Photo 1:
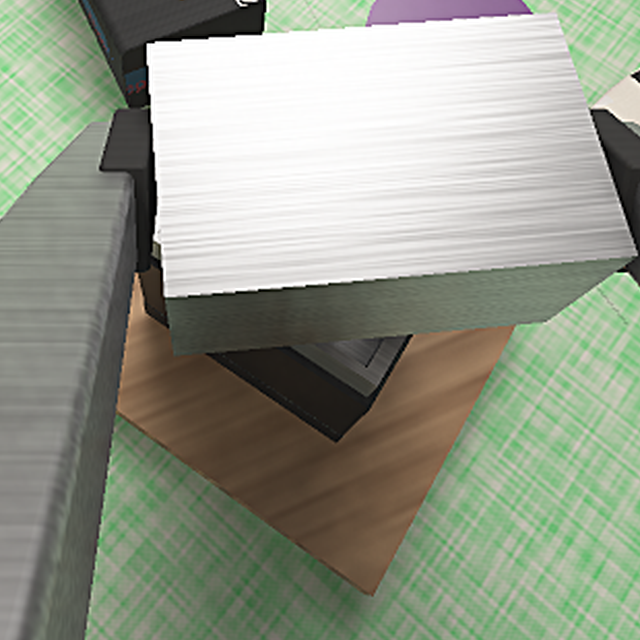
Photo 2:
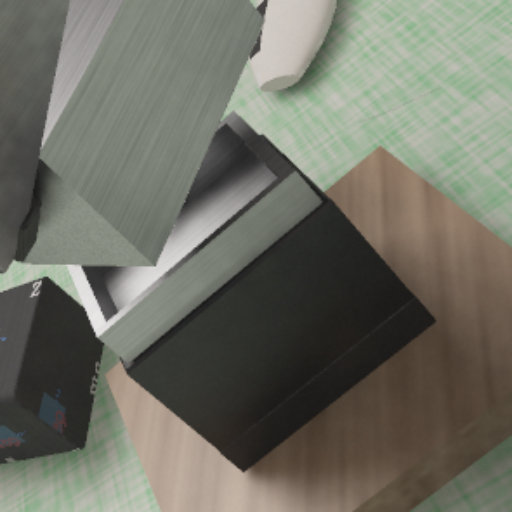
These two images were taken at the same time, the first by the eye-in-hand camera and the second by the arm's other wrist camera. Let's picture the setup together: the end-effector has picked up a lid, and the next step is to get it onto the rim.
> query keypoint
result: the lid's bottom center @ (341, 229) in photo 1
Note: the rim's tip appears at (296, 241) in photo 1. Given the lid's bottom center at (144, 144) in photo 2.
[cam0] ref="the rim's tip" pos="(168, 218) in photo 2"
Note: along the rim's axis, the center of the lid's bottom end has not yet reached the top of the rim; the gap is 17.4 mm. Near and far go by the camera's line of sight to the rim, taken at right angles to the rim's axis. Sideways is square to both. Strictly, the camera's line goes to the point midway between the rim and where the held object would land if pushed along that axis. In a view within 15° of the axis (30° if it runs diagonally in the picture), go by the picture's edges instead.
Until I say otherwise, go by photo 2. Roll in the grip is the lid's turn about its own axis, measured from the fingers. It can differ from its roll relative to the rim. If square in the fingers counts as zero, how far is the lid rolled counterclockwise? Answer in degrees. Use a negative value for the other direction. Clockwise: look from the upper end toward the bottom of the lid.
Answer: 5
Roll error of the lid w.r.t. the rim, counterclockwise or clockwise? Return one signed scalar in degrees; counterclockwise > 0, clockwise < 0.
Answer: 40
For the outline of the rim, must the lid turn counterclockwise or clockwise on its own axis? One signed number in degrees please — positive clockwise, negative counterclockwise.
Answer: 40
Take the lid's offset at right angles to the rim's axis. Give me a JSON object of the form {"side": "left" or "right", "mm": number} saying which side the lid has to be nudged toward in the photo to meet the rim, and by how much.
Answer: {"side": "left", "mm": 6.7}
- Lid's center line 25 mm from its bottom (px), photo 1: (370, 158)
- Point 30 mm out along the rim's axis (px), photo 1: (316, 168)
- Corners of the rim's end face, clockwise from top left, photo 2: (63, 257), (233, 110), (295, 170), (97, 337)
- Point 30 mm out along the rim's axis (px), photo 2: (74, 124)
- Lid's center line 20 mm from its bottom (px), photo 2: (77, 75)
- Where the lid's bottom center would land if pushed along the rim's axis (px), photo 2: (196, 198)
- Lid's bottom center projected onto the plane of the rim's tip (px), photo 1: (327, 266)
